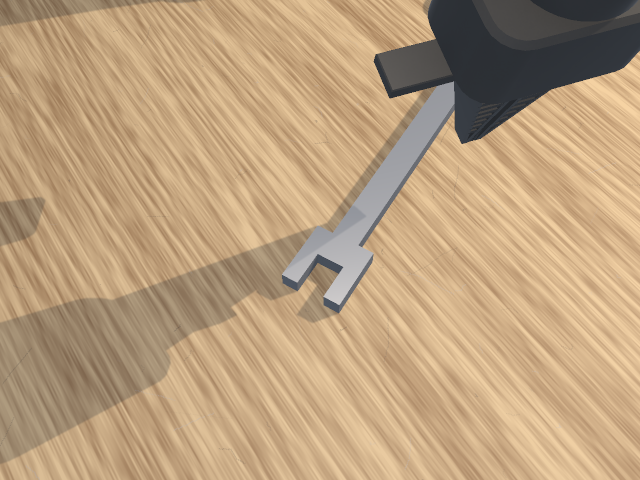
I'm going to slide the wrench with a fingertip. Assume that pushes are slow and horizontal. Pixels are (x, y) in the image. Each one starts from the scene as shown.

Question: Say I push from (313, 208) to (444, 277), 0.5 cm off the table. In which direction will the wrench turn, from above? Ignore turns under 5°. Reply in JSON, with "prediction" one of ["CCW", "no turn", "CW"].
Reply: {"prediction": "CCW"}

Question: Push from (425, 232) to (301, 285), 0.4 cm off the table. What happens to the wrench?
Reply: It slides, and turns clockwise by about 15° (seen from above).

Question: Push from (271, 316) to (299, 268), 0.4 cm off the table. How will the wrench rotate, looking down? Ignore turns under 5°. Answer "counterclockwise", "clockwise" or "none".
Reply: none
